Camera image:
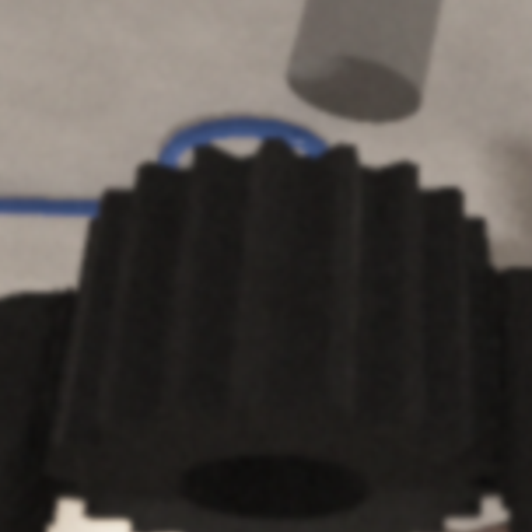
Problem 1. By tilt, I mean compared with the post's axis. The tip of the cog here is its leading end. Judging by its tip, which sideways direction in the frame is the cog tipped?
Left

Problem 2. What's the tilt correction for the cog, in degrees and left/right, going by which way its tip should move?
9° right

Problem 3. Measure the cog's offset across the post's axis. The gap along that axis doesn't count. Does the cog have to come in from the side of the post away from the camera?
Yes

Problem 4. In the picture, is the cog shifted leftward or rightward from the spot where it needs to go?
It's shifted leftward.

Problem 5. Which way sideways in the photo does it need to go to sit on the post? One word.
right

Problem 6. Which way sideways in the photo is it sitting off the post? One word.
left

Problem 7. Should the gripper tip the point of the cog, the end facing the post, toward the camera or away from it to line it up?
Toward the camera

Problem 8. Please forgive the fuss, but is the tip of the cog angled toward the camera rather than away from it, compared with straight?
No
